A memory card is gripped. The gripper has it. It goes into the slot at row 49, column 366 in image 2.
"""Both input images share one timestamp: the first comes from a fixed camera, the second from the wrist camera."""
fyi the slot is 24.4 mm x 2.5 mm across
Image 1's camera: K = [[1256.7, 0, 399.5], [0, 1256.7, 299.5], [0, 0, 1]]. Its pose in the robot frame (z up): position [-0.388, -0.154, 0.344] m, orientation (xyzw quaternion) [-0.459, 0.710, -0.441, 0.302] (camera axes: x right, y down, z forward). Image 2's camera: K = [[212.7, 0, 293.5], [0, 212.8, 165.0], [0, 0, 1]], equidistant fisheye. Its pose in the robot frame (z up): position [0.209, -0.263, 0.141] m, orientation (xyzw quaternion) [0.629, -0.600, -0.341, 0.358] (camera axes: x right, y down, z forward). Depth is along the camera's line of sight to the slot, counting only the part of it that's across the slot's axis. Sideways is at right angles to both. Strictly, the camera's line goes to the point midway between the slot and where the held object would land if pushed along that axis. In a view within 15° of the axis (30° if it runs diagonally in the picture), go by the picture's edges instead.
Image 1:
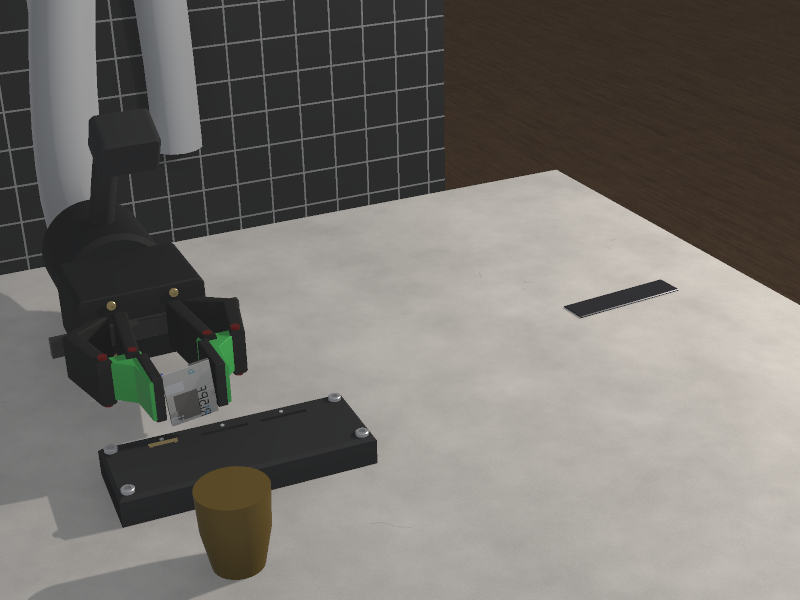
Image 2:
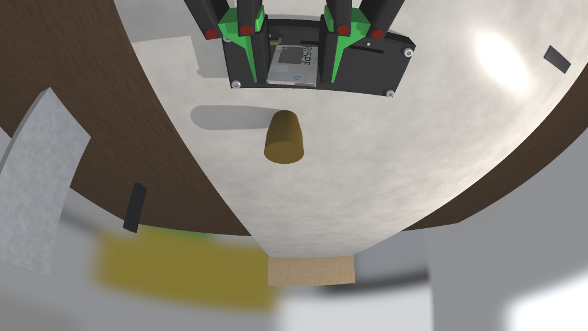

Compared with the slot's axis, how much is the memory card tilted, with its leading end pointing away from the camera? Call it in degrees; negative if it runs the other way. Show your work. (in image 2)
Leading end at [297, 46]
30 mm back along its center line: [291, 80]
If it were straight, that would be at [298, 75]
The difference has a component of 3.8 px away from the camera
At about 1.72 px/mm, that's 3.8 / 1.72 = 2.2 mm
Its rear end leans asin(2.2 / 30) = 4° that way, so its leading end points toward the camera
Answer: -4
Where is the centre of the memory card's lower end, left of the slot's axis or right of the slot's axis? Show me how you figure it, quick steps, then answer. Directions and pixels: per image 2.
Leading end at [297, 46], slot at [366, 49]
Gap along the axis ≈ 9.6 mm
Pushed straight in, it lands at [297, 40]
Its miss has a component of 63.5 px left
Scale that way ≈ 1.58 px/mm
Offset = 63.5 / 1.58 = 40.2 mm
Answer: left
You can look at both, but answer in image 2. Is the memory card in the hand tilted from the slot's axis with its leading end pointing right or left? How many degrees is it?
9° right
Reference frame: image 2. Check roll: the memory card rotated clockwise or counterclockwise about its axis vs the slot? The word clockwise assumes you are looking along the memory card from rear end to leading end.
counterclockwise
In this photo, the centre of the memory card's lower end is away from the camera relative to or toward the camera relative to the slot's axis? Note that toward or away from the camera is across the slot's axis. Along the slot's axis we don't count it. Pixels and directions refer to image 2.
toward
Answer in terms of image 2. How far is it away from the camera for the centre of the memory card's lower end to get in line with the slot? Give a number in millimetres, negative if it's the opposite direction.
20.1
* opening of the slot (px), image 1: [283, 415]
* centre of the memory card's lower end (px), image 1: [195, 417]
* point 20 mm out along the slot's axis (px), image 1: [281, 381]
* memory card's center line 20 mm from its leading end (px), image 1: [188, 386]
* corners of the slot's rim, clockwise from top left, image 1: [259, 419], [305, 409], [306, 411], [261, 421]
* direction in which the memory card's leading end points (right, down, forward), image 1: [0.07, 0.82, 0.57]
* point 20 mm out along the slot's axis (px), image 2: [375, 65]
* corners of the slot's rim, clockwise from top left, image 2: [349, 44], [384, 50], [383, 53], [348, 48]
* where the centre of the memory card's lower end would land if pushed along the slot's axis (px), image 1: [197, 434]
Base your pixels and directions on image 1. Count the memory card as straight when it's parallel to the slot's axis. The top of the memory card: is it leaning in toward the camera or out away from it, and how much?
In toward the camera, 9 degrees
